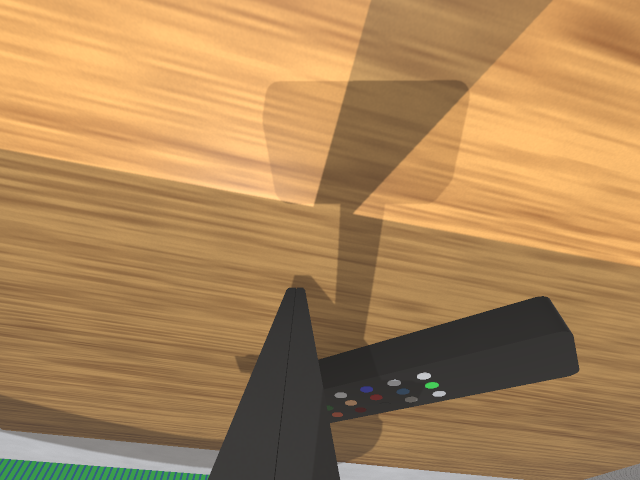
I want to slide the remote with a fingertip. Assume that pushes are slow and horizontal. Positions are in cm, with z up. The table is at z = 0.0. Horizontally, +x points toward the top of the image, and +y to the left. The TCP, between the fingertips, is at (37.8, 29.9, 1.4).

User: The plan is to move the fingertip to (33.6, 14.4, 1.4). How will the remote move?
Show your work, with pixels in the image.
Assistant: The push goes from (296, 291) to (625, 354).
In the image, it goes mostly right.
The center of mass is at (393, 376). Projected to the push's height, it's at (394, 384).
The push's line passes above the center of mass.
Pushing right, above the center of mass, turns it clockwise.
Answer: It slides, and turns clockwise by about 15° (seen from above).
